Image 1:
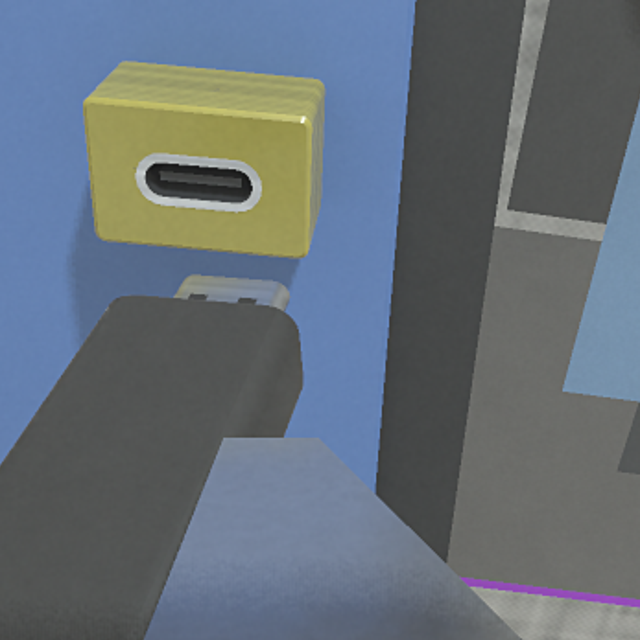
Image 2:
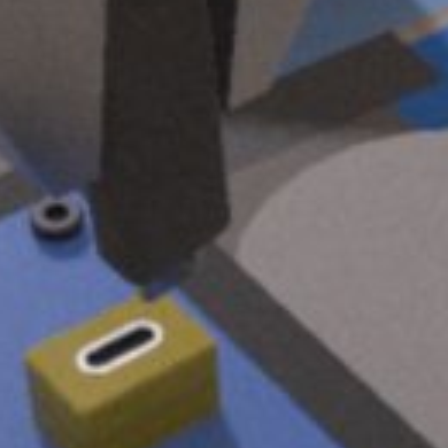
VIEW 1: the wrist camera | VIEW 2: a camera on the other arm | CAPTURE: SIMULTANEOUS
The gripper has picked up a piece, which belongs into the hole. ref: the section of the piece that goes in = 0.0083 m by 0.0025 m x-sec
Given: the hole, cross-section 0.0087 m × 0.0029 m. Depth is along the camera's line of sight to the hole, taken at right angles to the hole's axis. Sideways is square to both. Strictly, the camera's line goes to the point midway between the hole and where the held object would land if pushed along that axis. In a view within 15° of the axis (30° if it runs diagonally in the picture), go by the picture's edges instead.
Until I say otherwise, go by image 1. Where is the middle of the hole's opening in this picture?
(198, 182)
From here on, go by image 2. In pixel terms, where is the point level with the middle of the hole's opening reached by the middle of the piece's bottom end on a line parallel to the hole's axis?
(177, 348)
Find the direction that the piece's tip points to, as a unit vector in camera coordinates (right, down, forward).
[0.03, 0.58, 0.81]
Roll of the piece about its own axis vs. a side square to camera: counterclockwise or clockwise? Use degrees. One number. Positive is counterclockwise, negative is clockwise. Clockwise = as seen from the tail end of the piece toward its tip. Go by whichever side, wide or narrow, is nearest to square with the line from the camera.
32.8
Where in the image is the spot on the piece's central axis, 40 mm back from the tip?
(130, 10)
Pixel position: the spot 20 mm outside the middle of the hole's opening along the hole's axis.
(104, 209)
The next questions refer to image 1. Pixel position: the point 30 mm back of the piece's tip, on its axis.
(80, 591)
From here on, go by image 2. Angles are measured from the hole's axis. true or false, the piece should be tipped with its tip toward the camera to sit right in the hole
true
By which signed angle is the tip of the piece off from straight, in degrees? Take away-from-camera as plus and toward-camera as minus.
+8.4°
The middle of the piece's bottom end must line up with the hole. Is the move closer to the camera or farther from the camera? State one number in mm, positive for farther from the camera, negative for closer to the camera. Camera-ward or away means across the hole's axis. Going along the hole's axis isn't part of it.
1.1
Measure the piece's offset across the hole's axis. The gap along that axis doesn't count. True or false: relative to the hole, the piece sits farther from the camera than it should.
False
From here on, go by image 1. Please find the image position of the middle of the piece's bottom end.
(236, 290)
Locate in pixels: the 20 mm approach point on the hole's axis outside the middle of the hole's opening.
(137, 296)
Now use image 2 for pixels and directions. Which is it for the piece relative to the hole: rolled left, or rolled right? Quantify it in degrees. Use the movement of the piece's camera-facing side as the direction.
Right, 4.7 deg
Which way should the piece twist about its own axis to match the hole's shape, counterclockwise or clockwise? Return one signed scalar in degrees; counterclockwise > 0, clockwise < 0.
-4.7
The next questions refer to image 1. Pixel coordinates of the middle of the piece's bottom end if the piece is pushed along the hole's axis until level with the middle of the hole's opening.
(258, 234)
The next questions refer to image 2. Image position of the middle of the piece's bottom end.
(171, 279)
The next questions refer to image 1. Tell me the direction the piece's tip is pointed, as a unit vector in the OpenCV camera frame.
[0.15, -0.65, 0.75]
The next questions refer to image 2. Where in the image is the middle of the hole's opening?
(120, 347)
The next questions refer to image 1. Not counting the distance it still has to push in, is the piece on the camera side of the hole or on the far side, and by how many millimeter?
On the far side, 1.8 mm.
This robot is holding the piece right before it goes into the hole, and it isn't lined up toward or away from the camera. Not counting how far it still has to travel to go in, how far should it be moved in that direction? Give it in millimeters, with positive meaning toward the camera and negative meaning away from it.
+1.8 mm
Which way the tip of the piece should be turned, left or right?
It should be turned to the left.
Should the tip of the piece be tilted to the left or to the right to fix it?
The tip should be tilted to the left.
